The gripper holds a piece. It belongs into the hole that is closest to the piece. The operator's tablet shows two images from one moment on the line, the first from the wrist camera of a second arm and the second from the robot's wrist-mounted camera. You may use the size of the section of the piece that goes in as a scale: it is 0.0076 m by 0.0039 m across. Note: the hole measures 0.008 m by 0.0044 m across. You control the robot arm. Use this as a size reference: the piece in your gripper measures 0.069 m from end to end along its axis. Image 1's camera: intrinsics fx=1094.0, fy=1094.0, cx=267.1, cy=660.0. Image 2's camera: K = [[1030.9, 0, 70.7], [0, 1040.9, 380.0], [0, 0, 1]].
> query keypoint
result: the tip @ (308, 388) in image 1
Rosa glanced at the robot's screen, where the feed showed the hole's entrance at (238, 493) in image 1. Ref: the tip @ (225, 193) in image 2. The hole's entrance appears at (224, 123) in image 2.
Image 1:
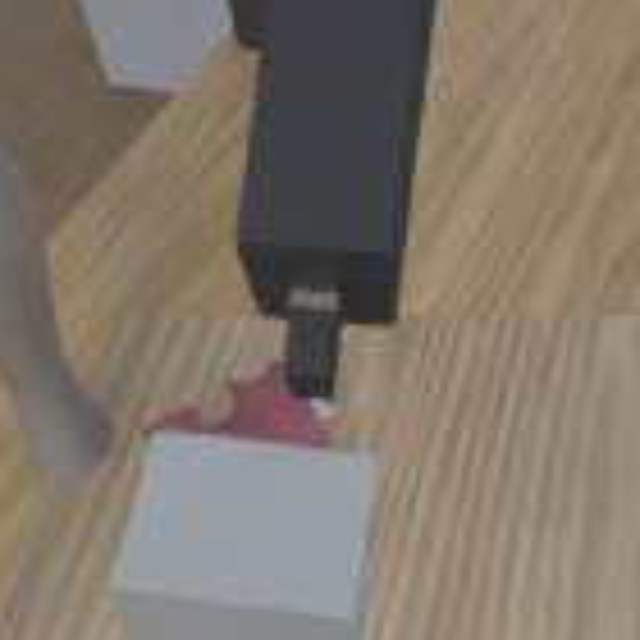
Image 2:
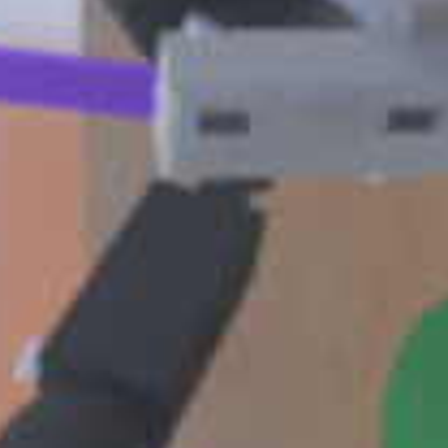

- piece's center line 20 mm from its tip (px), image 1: (336, 167)
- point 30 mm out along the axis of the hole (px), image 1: (294, 246)
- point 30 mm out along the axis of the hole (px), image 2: (248, 256)
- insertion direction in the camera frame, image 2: [-0.01, -0.76, 0.65]
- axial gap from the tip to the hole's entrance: 11.7 mm
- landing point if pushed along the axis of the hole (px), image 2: (217, 145)
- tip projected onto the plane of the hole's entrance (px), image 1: (286, 494)
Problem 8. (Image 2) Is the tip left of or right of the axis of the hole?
left
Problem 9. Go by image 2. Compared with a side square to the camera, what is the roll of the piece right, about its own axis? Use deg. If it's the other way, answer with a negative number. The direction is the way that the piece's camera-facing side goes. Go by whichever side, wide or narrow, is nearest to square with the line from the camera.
-16.8
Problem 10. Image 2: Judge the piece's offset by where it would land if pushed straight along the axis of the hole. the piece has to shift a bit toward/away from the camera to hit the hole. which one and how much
toward, 3.8 mm
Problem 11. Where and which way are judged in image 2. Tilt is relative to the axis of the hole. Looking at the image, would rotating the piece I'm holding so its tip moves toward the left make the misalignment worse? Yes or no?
No
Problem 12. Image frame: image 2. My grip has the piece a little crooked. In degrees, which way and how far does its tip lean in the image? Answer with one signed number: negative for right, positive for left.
-24.7°
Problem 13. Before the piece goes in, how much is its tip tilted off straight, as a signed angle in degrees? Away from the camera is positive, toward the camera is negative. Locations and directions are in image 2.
+7.2°
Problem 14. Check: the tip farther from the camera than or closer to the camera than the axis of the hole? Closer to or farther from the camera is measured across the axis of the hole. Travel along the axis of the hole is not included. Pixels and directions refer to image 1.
closer
